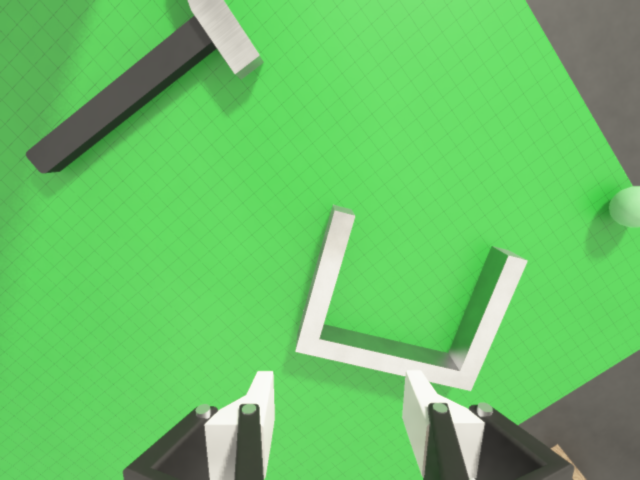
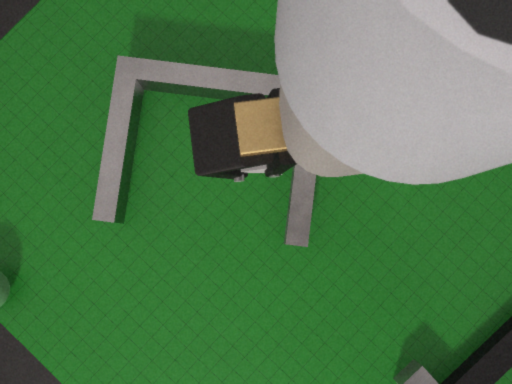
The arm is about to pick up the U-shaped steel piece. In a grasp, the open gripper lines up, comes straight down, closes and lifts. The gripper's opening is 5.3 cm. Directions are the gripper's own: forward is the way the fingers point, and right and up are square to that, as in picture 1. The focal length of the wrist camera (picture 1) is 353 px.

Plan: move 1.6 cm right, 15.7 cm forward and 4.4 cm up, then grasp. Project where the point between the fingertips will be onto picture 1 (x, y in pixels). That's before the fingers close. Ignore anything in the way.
(346, 215)

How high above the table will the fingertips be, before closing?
1.8 cm

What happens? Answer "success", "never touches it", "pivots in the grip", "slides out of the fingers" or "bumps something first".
pivots in the grip

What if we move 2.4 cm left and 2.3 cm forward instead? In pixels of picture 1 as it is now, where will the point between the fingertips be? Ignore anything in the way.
(284, 362)

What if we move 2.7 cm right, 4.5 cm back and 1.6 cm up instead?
(450, 457)

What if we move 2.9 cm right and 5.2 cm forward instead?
(385, 330)
